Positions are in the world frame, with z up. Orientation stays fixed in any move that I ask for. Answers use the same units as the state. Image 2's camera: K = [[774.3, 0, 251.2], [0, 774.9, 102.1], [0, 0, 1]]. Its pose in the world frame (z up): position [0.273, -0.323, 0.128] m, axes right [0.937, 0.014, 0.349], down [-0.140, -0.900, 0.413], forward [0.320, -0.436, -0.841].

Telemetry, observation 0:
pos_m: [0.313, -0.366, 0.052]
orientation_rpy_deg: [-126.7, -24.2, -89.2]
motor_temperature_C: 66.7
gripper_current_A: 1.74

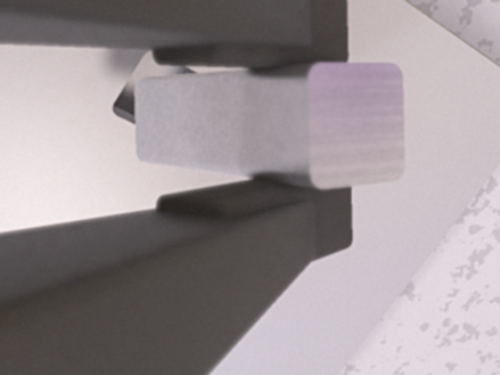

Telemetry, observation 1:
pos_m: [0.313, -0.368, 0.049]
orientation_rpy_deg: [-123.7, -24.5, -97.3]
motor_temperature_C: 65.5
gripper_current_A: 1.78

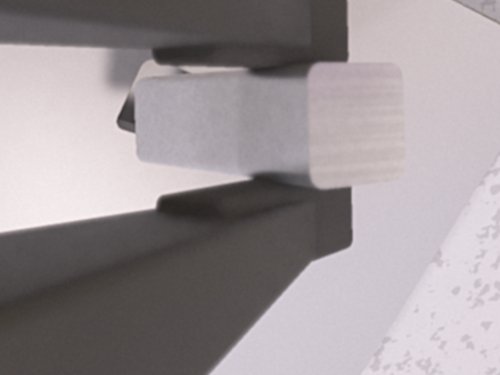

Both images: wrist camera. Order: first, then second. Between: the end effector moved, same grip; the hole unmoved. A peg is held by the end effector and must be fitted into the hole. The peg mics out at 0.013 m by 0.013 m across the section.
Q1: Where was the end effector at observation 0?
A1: [0.313, -0.366, 0.052]
